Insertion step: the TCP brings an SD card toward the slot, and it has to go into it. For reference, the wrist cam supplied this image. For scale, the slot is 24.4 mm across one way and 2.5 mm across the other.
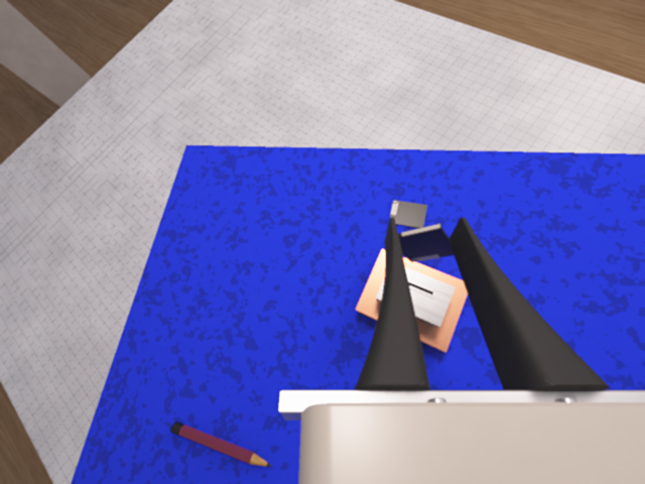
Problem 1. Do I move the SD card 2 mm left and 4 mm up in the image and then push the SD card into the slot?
Not yet. That move goes the wrong way. Tilt the SD card's upper end 23.6° right and 8.1° down in the image, pivoting on its leading end. Roll it 25.9° clockwise, as seen from its upper end. Move the SD card 2 mm left and 4 mm down in the image. Then push it straight in.
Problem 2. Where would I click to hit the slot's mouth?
(416, 286)
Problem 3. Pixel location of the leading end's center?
(433, 257)
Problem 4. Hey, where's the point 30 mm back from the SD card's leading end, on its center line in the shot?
(414, 233)
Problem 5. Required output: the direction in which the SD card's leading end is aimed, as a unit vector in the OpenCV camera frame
[0.57, 0.39, 0.72]
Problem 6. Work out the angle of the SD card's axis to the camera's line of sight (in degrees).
26.4°
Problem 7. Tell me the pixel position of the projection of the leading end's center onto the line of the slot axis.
(431, 263)
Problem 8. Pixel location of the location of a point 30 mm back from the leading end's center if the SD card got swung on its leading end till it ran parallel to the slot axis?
(444, 238)
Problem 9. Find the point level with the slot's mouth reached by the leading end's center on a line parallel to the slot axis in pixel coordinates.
(418, 282)
